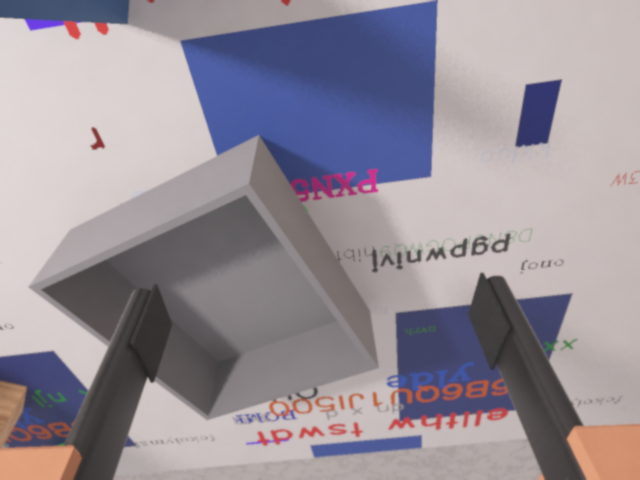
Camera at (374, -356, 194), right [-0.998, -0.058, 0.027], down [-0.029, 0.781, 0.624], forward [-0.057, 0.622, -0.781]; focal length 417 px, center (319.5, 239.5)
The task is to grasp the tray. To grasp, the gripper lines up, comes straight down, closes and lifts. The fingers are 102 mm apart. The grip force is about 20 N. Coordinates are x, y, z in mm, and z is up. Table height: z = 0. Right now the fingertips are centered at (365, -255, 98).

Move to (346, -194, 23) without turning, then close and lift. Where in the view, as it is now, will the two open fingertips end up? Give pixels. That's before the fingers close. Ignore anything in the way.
(254, 280) and (434, 273)

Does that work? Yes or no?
Yes

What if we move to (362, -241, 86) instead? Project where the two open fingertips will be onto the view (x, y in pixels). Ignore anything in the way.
(188, 306) and (460, 296)

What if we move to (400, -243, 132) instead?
(13, 424) and (377, 410)

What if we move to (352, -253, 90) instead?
(210, 293) and (501, 282)

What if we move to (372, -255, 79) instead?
(160, 265) and (439, 255)
